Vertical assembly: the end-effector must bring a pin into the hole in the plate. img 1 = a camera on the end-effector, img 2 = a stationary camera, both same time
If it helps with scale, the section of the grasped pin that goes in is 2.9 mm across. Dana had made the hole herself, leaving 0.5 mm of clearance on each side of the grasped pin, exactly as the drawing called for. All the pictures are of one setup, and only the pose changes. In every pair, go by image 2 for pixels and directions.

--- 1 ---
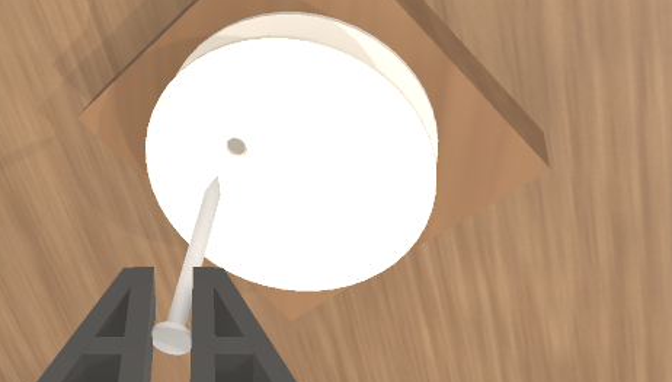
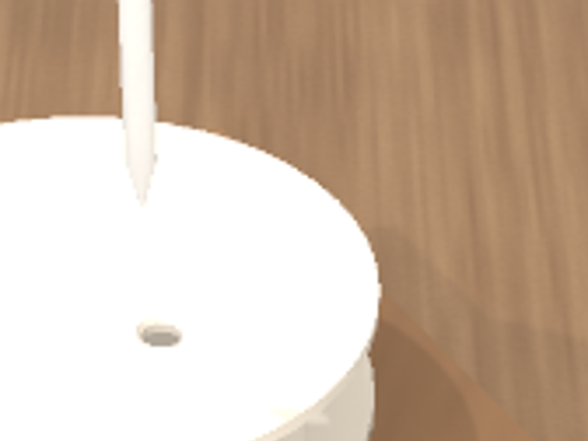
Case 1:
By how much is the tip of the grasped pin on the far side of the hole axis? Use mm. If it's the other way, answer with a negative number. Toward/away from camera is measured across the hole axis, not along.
-3
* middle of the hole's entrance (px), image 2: (161, 331)
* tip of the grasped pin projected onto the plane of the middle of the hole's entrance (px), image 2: (145, 349)

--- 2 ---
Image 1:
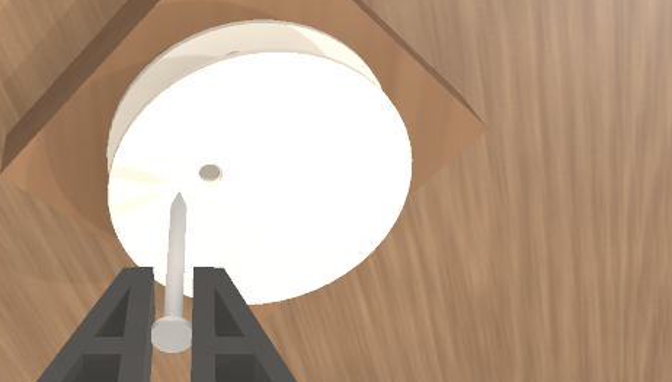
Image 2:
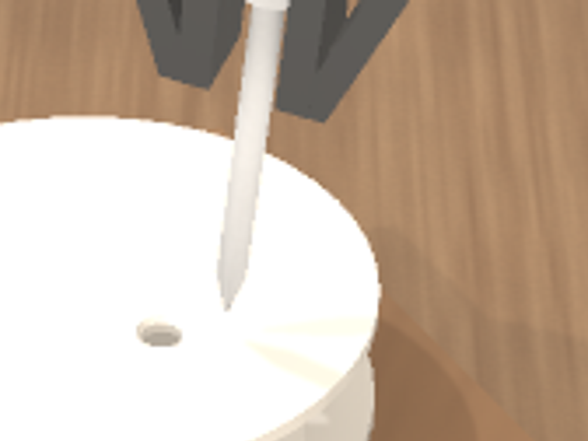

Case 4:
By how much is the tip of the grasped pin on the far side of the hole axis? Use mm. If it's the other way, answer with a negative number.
0
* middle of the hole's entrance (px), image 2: (161, 331)
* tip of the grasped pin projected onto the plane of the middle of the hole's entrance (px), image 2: (226, 332)

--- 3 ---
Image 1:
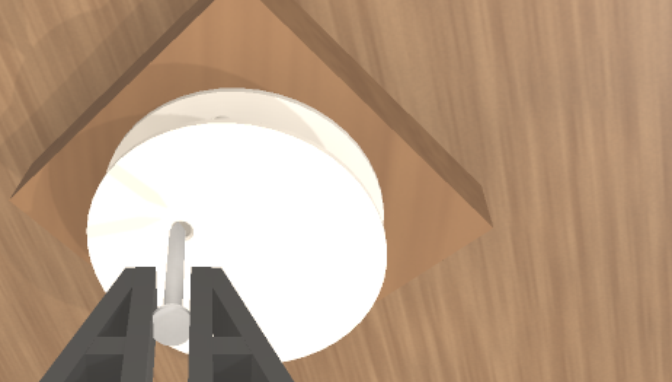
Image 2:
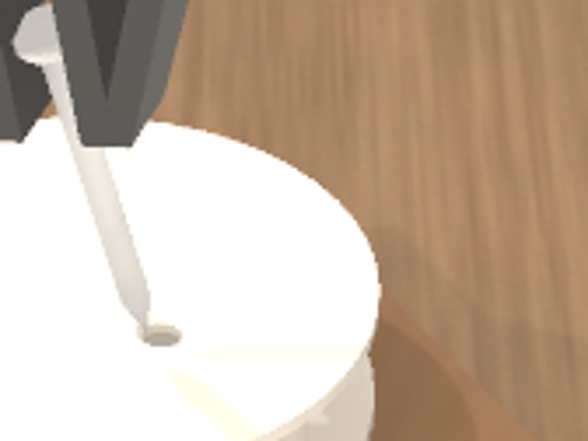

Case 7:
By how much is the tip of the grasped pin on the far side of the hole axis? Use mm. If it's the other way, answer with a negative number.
-4
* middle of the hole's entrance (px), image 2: (161, 331)
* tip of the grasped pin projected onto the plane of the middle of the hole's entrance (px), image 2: (146, 357)
